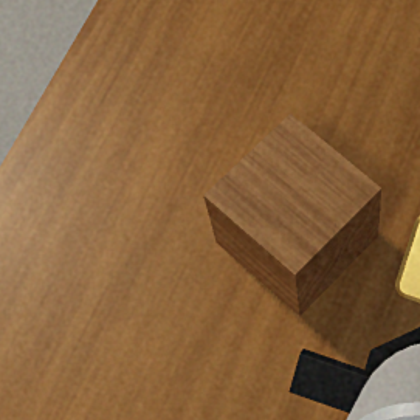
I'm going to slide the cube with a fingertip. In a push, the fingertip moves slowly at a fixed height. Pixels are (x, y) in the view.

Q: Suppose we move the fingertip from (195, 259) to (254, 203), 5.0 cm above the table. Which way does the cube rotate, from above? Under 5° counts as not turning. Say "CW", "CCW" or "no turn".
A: CW
